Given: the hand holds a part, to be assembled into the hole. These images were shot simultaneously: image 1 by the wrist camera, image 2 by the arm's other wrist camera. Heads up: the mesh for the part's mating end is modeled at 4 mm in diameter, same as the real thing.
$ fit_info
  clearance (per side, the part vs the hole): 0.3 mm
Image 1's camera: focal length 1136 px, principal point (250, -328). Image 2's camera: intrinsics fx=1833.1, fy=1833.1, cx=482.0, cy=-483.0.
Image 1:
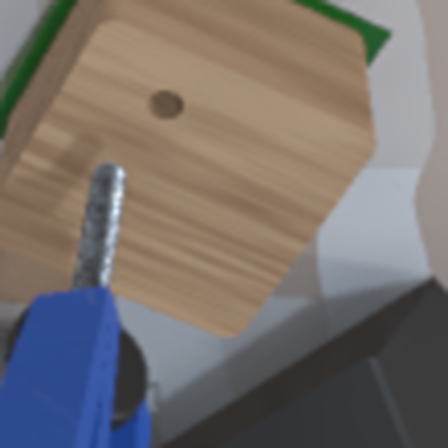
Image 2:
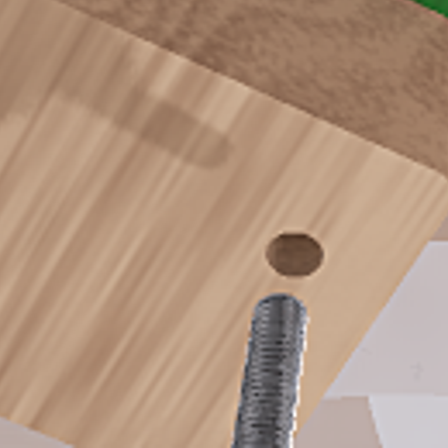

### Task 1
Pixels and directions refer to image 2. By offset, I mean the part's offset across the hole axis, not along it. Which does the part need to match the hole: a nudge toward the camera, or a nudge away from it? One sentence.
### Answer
It needs a nudge away from the camera.

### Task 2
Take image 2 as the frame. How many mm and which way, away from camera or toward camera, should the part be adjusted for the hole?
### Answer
5.6 mm away from the camera.
